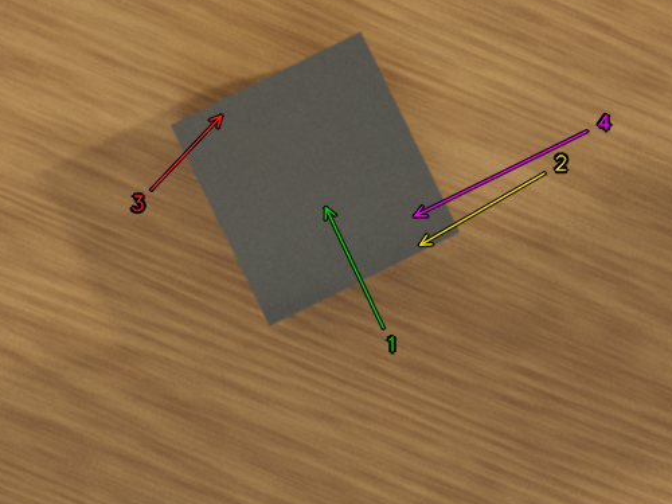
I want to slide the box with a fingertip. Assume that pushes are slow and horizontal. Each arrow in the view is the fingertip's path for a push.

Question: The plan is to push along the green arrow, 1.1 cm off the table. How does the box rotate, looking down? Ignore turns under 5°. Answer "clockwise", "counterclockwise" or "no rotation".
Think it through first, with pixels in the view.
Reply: The push goes from (383, 328) to (325, 207).
In the view, it goes mostly up.
The center of mass is at (313, 179).
The push's line passes through the center of mass.
Pushing up, through the center of mass, slides it with almost no turn.
Answer: no rotation
